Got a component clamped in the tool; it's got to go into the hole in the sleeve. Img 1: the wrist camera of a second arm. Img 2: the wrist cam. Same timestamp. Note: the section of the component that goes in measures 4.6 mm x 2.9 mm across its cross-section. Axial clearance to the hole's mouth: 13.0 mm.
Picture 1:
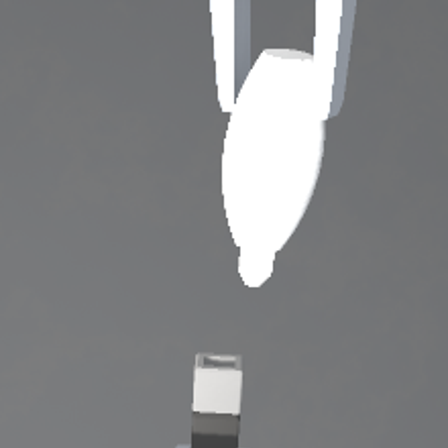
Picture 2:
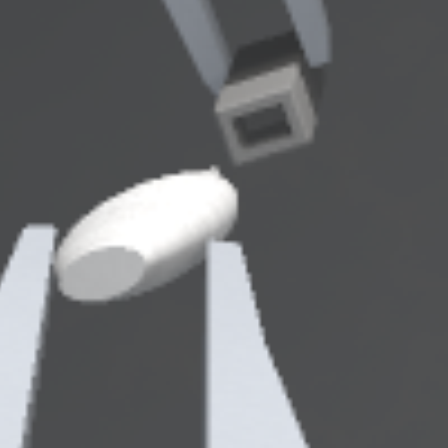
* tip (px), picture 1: (252, 283)
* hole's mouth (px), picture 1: (219, 361)
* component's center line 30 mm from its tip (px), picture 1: (284, 85)
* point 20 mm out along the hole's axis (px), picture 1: (227, 238)
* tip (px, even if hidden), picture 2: (203, 186)
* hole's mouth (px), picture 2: (261, 127)
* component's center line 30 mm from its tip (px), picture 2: (116, 262)
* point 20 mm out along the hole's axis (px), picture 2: (241, 193)
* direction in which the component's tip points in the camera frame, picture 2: [0.24, -0.23, 0.94]
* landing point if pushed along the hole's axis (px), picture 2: (219, 143)
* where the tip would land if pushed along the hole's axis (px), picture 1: (246, 362)
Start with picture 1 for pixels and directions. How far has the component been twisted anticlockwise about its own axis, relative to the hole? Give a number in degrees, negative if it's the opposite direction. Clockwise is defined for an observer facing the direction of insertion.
2
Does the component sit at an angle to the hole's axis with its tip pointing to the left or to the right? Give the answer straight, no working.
left
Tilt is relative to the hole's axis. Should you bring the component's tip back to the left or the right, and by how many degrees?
The right, 4°
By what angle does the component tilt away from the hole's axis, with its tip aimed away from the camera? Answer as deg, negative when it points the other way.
8
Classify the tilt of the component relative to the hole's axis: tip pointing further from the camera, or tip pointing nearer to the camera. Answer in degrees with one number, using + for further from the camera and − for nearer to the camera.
8
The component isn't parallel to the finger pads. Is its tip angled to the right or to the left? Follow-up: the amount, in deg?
left, 13°
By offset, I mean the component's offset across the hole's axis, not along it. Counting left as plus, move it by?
4 mm
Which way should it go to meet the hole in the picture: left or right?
Left
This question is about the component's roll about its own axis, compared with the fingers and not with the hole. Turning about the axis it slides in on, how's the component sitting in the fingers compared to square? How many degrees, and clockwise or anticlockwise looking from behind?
25 degrees anticlockwise
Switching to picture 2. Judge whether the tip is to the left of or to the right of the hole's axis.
left
